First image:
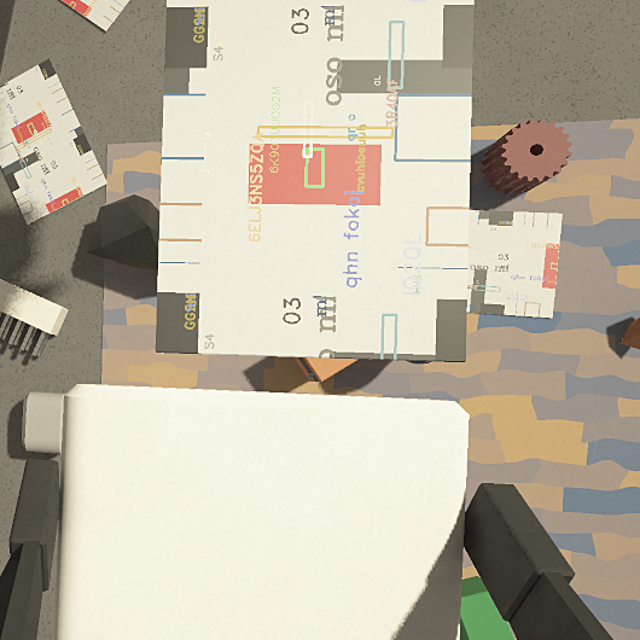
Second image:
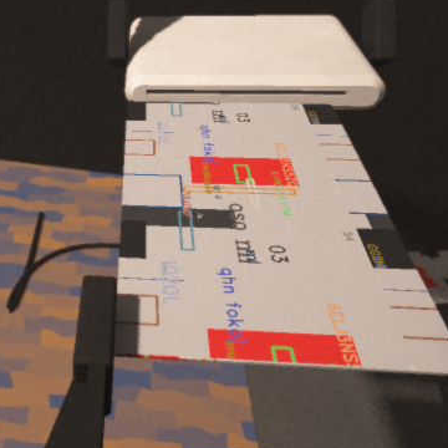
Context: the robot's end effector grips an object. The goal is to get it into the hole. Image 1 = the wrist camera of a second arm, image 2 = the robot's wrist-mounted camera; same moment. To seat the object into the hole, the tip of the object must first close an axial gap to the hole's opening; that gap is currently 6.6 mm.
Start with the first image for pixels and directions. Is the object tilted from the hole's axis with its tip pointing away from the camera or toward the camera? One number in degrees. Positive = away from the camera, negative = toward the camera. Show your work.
Tip at (307, 357)
50 mm back along its center line: (314, 80)
If it were straight, that would be at (318, 78)
The difference has a component of 1.9 px away from the camera
At about 2.54 px/mm, that's 1.9 / 2.54 = 0.7 mm
Its rear end leans asin(0.7 / 50) = 1° that way, so its tip points toward the camera
Answer: -1
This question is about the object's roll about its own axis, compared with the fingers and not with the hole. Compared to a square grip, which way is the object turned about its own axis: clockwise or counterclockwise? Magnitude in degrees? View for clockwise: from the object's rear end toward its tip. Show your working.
Across its tip, its midline runs from (162, 352) to (456, 362)
Square in the fingers, that would run from (162, 353) to (457, 362)
So it's rolled about 1° counterclockwise
Answer: counterclockwise, 1°
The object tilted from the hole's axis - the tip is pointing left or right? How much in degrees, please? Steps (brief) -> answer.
Tip at (307, 357)
50 mm back along its center line: (314, 80)
If it were straight, that would be at (318, 78)
The difference has a component of 4.1 px left
At about 5.98 px/mm, that's 4.1 / 5.98 = 0.7 mm
Its rear end leans asin(0.7 / 50) = 1° that way, so its tip points right
Answer: right, 1°
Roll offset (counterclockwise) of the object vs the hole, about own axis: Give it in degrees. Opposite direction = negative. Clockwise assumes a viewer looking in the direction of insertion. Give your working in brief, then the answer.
Across its tip, its midline runs from (162, 352) to (456, 362)
Matched to the hole, that would run from (163, 352) to (455, 362)
So it's rolled about 1° clockwise
Answer: -1
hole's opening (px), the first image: (274, 393)
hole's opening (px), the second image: (244, 92)
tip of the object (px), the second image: (227, 103)
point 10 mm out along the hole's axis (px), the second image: (249, 109)
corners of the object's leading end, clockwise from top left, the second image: (132, 100), (325, 103), (325, 106), (132, 103)
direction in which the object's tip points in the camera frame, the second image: [0.10, -0.54, 0.84]
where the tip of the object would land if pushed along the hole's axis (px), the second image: (225, 92)
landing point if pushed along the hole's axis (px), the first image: (305, 394)
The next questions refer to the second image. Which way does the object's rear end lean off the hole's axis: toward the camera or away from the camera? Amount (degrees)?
away, 1°
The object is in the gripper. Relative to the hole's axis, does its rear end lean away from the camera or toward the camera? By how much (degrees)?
away, 1°
